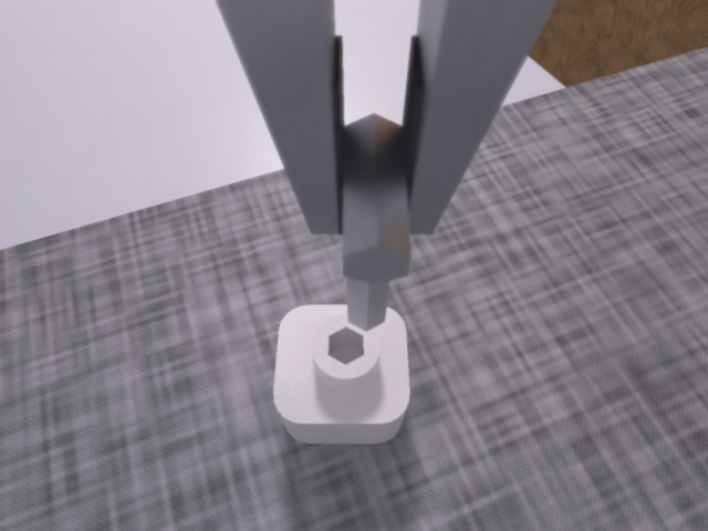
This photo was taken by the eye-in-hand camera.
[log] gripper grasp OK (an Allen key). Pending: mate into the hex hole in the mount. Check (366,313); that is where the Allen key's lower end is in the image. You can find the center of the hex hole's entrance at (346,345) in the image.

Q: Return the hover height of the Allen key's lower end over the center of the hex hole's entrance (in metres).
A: 0.0168

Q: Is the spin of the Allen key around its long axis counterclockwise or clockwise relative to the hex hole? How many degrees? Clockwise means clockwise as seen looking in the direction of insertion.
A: 0 degrees

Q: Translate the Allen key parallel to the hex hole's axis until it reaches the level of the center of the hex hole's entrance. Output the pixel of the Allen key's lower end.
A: (364,342)

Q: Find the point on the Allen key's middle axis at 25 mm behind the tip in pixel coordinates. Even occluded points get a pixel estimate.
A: (369,252)

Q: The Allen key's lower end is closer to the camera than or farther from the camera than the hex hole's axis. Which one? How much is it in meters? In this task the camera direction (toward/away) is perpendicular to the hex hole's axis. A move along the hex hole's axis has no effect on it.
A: 0.0008 m farther

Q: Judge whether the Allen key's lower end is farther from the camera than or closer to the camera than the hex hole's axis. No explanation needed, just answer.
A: farther

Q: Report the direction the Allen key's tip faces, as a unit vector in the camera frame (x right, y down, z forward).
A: [0.00, 0.52, 0.86]

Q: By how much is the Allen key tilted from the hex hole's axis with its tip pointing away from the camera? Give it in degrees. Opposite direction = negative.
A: 0
